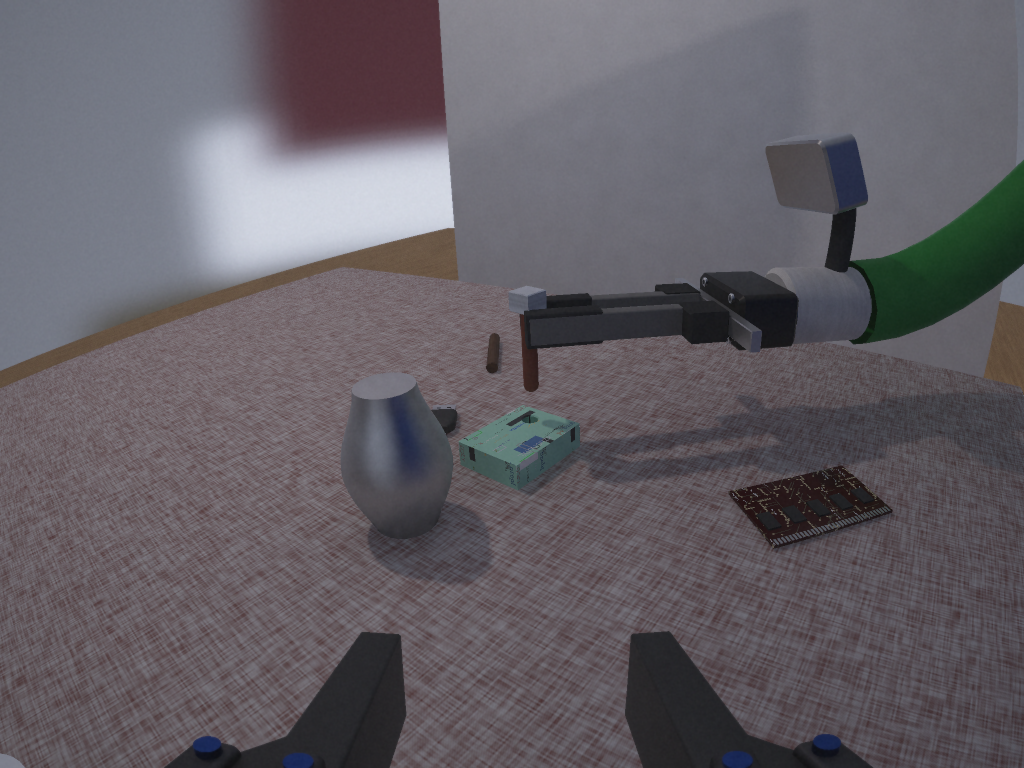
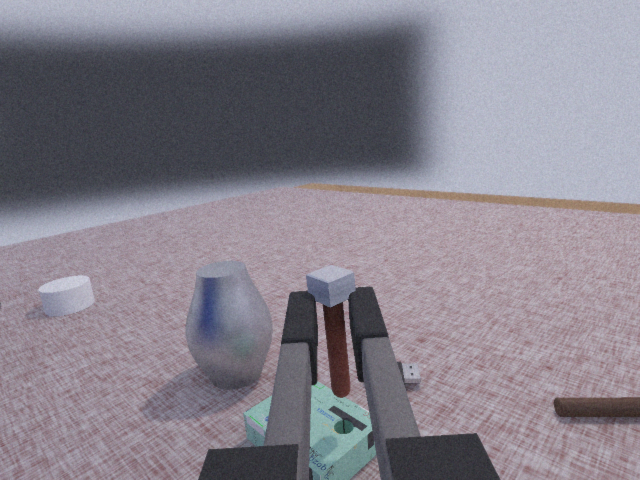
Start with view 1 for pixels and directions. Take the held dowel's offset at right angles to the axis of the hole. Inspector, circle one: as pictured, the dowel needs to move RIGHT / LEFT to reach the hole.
Left

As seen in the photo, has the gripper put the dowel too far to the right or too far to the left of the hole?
It has put it too far to the right.
